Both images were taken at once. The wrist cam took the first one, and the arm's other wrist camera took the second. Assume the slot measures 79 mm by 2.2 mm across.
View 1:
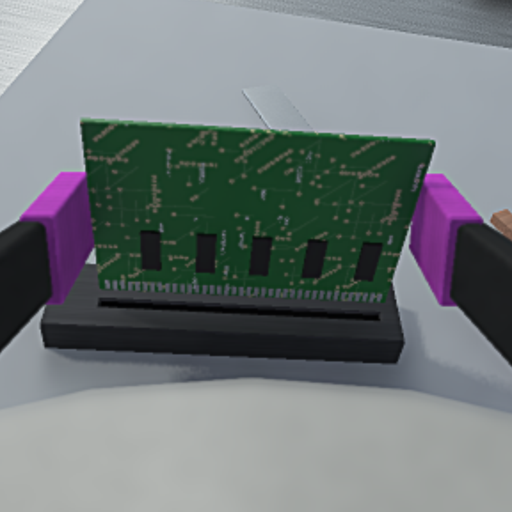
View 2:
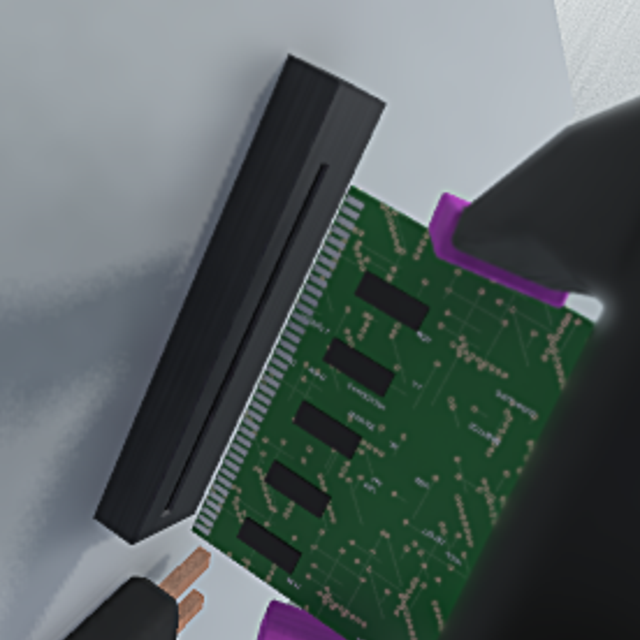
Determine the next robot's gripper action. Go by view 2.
It's lined up and straight, so push it straight in.
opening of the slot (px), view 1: (242, 309)
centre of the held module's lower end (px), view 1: (243, 294)
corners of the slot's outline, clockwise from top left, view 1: (105, 299), (375, 313), (376, 319), (104, 305)
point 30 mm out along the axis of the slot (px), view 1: (250, 234)
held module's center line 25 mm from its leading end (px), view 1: (250, 229)
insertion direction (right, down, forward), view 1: [-0.08, 0.76, 0.65]
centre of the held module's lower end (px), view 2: (266, 369)
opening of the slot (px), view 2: (239, 352)
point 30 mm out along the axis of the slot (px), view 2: (364, 432)
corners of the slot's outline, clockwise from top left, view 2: (318, 172), (323, 173), (172, 506), (166, 509)
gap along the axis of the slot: 6.6 mm
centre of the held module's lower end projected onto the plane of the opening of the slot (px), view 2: (239, 352)
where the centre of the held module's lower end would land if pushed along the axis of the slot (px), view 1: (242, 309)
